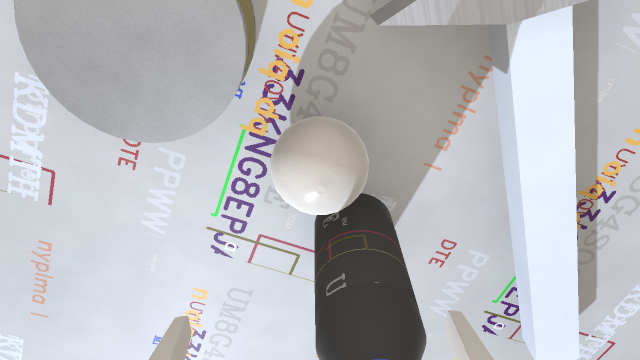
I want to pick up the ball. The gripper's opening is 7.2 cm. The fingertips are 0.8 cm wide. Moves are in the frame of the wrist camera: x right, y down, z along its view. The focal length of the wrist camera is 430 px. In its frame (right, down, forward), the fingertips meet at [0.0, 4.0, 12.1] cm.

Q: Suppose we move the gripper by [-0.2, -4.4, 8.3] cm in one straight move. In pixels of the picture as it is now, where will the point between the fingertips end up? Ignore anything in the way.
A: [315, 170]

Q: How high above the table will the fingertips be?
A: 2.4 cm

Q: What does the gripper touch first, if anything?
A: Nothing

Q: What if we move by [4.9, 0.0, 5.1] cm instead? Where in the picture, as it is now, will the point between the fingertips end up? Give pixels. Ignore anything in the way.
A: [441, 279]

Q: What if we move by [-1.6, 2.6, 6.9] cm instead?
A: [282, 329]

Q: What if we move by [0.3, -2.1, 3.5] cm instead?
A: [326, 232]
